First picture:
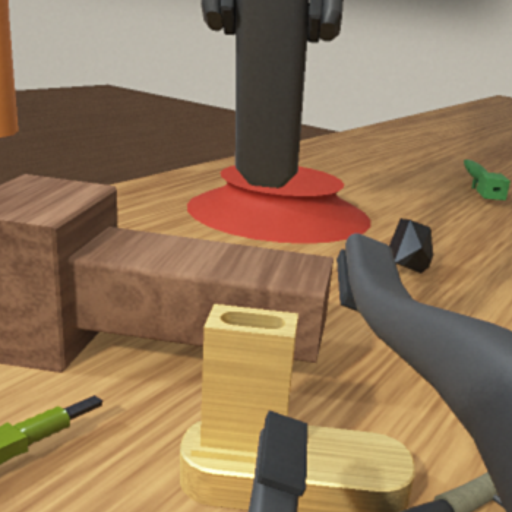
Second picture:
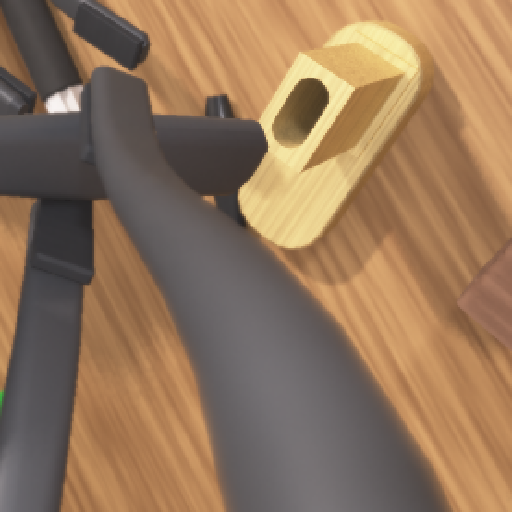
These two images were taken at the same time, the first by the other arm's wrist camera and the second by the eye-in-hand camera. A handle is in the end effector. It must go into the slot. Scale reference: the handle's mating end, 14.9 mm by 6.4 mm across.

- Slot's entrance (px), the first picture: (252, 320)
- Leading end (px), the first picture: (266, 183)
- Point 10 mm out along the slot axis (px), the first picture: (255, 284)
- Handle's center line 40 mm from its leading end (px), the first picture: (272, 7)
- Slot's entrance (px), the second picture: (299, 113)
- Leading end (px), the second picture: (252, 158)
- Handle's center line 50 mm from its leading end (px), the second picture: (25, 155)
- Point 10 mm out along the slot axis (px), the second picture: (280, 119)
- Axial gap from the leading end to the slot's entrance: 34.0 mm
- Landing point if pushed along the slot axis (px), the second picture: (322, 130)
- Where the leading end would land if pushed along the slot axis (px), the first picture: (256, 310)
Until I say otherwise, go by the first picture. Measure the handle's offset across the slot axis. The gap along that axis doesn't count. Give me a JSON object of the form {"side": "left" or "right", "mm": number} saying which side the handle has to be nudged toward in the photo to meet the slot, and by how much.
{"side": "left", "mm": 0.8}
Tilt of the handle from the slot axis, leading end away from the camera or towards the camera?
Away
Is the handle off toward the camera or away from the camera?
away from the camera
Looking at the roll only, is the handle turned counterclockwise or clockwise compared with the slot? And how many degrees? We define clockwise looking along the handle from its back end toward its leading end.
Counterclockwise, 1°
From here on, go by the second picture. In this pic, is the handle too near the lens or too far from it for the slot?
Too near
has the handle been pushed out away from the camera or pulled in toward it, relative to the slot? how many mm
pulled in toward the camera, 3.2 mm
